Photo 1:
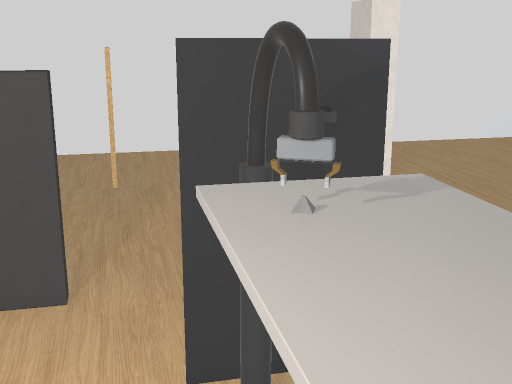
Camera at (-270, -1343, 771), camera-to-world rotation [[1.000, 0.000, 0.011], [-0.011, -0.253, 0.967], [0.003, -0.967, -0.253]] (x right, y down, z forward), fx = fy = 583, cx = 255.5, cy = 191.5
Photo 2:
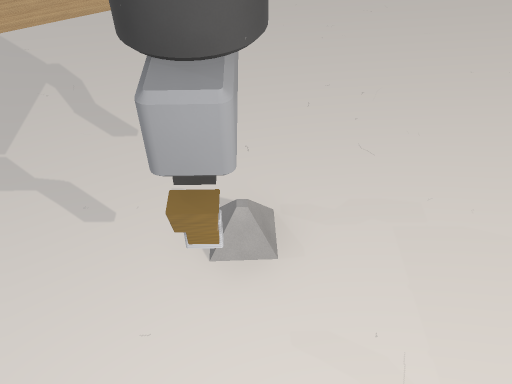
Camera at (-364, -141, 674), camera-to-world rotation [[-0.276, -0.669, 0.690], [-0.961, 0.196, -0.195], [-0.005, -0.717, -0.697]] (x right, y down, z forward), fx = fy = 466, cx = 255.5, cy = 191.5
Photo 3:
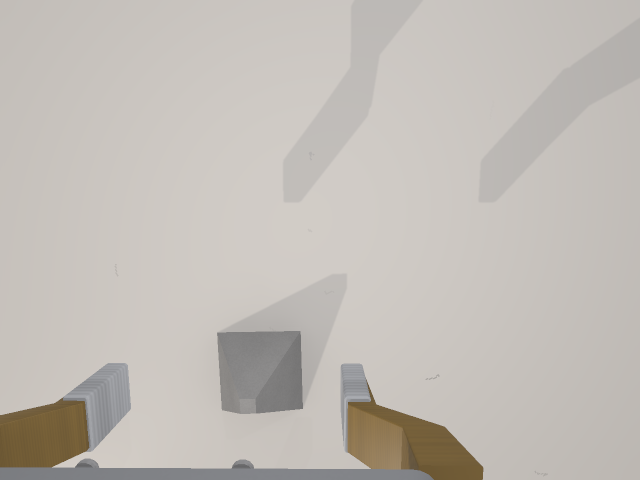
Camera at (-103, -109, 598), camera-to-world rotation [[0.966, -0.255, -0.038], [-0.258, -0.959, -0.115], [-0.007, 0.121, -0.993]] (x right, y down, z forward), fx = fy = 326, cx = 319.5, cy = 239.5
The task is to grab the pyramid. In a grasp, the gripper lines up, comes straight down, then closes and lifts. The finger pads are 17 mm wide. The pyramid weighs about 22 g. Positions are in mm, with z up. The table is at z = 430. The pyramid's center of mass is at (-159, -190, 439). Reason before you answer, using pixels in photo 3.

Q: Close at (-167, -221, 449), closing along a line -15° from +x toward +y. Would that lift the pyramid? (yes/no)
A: Open fingertips: (173, 451) and (339, 451)
Their height above the table: 19 mm
Way in: clear.
Between the pads: nothing. They close 13 mm to the side of it.
Answer: no
